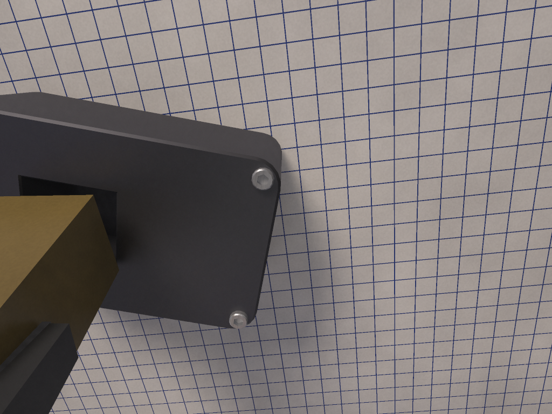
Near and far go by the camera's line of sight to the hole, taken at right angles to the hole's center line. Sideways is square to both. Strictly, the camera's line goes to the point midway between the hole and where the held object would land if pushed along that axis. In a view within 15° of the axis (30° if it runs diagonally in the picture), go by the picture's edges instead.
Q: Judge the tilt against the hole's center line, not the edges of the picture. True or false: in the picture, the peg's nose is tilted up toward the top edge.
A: True

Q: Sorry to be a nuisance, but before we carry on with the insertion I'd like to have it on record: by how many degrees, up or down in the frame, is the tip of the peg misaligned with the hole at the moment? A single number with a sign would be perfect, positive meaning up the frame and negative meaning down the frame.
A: +11°

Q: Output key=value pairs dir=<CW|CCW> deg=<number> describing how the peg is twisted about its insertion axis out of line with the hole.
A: dir=CCW deg=11

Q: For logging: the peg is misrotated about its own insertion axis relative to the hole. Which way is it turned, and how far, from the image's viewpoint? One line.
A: counterclockwise 11 degrees
